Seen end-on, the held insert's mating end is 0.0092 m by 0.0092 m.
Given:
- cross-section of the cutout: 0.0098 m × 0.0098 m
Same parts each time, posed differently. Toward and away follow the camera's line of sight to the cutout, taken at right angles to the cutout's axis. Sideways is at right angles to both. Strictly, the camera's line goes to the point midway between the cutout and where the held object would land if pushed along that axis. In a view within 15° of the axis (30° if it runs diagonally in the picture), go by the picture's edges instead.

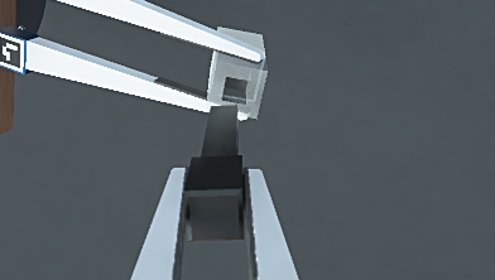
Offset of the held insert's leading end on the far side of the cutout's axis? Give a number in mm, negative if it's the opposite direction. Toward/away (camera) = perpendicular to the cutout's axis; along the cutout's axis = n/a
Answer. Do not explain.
1
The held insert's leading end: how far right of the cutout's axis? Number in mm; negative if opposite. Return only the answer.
-4
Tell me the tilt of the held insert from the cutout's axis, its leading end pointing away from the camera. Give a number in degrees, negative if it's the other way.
6

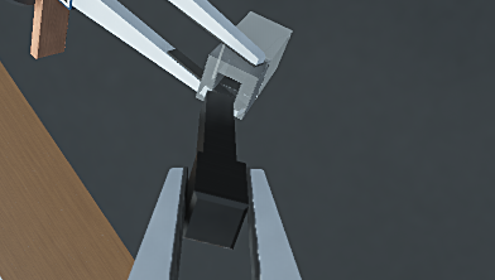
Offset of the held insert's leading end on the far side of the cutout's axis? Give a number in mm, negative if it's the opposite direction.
-6
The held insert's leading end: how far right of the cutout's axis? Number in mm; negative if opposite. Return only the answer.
1
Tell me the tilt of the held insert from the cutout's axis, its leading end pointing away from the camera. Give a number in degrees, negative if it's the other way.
19

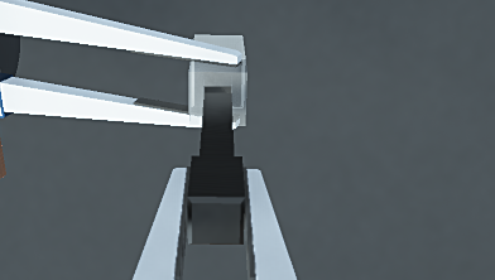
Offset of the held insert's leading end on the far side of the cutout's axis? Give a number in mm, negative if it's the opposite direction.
0
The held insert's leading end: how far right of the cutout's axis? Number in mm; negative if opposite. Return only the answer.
0
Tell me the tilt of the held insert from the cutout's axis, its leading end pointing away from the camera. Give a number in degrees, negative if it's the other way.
0

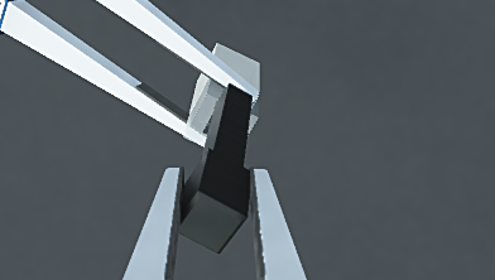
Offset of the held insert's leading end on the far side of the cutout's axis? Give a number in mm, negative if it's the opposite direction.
-14
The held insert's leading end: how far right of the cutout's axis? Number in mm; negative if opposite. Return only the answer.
4
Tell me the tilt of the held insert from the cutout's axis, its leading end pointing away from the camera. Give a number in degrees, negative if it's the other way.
3

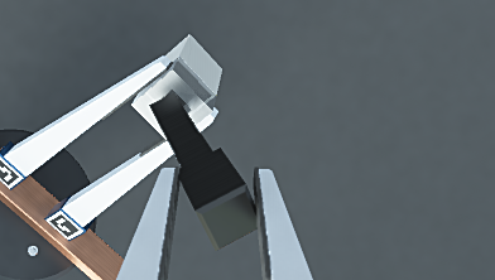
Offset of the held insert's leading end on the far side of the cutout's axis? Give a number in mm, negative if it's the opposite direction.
-1
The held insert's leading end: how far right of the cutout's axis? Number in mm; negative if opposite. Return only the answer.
-1

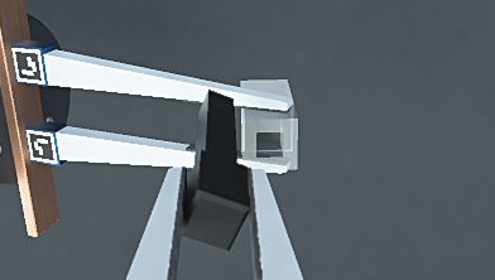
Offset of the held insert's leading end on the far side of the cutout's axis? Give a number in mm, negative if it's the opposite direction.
-18
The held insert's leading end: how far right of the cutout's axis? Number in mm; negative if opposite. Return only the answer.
-18
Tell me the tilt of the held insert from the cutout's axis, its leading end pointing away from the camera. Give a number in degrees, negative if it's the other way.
-3
